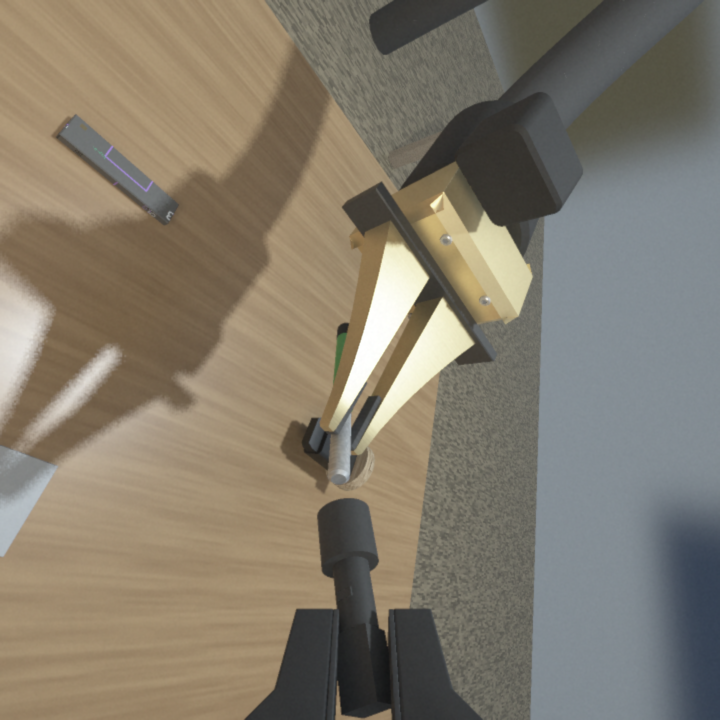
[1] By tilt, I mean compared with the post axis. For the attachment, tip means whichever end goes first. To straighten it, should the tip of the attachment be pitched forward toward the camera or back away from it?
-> The tip should be pitched back away from the camera.
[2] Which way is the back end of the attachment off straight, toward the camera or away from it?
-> Away from the camera, by 6°.
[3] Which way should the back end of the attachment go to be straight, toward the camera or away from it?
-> Toward the camera, by 6°.
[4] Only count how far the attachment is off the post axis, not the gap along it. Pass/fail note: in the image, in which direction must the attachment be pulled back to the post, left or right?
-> Left
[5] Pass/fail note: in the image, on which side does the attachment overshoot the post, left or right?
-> Right
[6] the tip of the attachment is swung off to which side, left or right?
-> left
